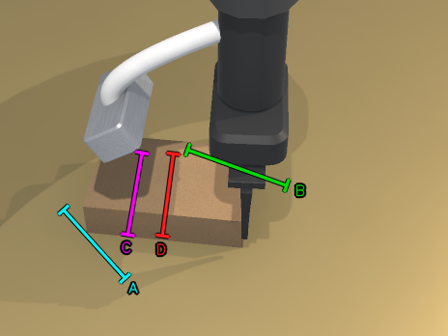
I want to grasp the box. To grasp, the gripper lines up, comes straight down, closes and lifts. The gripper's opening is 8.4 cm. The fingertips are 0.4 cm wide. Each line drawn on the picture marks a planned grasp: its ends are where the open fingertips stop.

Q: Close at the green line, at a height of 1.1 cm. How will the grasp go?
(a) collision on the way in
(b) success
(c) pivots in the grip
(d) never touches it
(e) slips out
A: e
